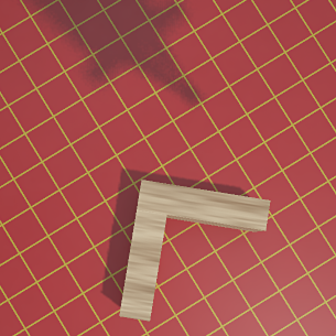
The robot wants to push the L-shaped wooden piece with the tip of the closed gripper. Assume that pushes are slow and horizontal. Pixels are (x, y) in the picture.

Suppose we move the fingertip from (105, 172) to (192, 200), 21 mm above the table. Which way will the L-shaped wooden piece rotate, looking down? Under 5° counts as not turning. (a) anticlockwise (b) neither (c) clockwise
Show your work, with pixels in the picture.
In the picture, it goes mostly right.
The center of mass is at (175, 232).
The push's line passes above the center of mass.
Pushing right, above the center of mass, turns it clockwise.
Answer: c
